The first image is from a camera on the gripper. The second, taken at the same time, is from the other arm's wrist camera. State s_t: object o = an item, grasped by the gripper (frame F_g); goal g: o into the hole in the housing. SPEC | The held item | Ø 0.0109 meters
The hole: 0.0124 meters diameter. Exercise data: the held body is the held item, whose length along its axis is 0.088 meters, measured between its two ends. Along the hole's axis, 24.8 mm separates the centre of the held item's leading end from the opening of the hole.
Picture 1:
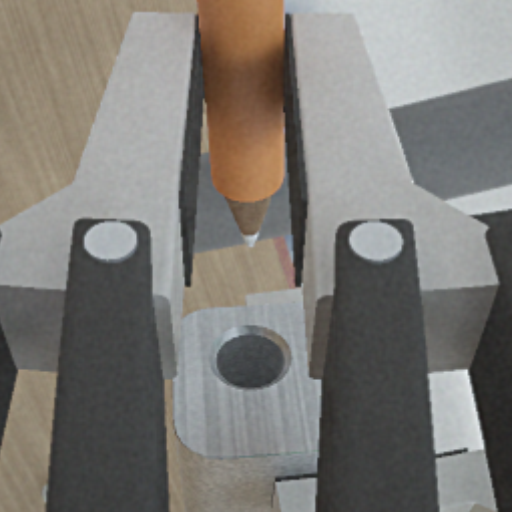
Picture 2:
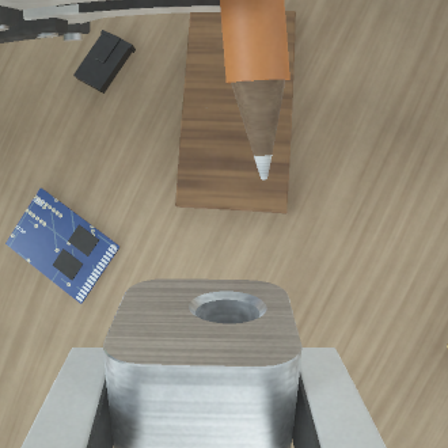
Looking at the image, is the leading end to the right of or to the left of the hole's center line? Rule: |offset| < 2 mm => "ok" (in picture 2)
right
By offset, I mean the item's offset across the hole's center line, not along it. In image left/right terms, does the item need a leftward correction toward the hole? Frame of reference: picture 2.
Yes
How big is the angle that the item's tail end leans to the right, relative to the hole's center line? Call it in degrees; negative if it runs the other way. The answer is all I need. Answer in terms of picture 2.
-4.7
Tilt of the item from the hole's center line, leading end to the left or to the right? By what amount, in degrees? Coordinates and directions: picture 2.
4.7° right
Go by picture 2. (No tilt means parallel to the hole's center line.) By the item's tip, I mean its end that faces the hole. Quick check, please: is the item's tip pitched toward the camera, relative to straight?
Yes
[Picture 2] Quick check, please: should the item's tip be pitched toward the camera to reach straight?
No
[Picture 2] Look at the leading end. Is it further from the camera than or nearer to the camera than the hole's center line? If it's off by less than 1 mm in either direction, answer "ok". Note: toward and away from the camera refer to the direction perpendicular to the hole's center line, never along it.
ok
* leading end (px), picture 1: (250, 244)
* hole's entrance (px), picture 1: (250, 356)
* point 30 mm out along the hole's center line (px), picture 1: (251, 250)
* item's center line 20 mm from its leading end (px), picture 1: (247, 162)
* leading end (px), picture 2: (264, 179)
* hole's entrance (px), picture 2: (227, 306)
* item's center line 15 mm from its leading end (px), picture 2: (259, 94)
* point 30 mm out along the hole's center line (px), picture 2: (230, 149)
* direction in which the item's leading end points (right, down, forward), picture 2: [0.08, 0.92, 0.38]
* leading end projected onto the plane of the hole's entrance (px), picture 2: (258, 307)
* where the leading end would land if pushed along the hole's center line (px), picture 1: (249, 331)
